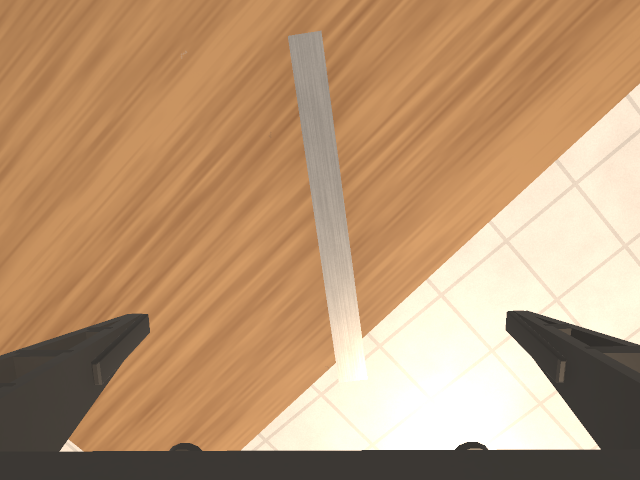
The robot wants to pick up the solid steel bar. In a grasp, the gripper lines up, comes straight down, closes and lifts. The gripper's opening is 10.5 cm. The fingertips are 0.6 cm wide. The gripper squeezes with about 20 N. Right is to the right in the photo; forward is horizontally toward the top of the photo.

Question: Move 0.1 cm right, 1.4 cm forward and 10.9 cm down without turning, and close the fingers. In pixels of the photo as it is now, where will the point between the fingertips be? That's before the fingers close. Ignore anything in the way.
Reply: [328, 217]

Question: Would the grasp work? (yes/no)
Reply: yes

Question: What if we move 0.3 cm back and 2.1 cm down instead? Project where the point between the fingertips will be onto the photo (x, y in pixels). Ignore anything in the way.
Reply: [326, 304]

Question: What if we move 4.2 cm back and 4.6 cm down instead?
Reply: [325, 375]

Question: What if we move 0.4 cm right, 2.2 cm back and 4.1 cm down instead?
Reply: [335, 333]

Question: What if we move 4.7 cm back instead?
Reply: [326, 460]
